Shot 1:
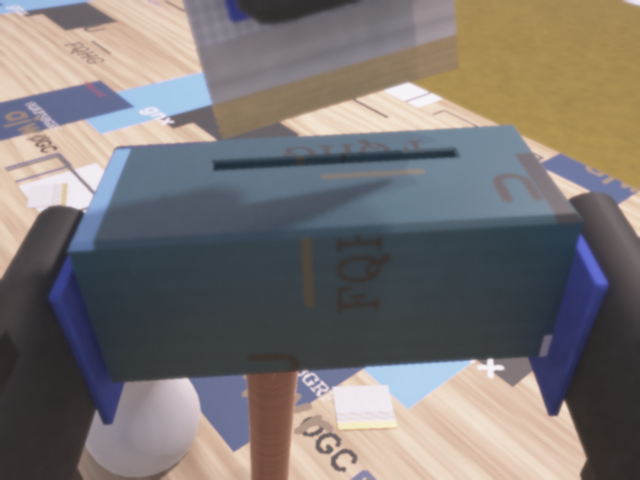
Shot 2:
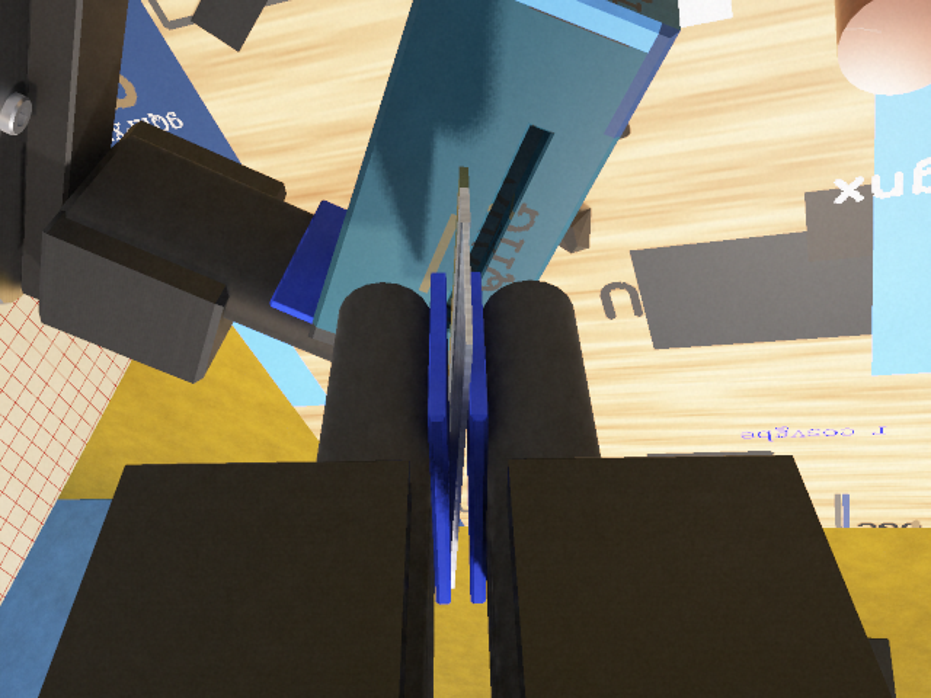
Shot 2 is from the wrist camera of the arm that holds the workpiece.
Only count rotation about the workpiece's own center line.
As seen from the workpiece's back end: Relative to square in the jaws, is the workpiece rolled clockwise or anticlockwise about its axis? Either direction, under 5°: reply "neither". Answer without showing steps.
neither
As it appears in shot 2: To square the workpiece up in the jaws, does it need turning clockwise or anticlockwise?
Anticlockwise
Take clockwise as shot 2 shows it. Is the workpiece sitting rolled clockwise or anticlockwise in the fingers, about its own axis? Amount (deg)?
Clockwise, 3°
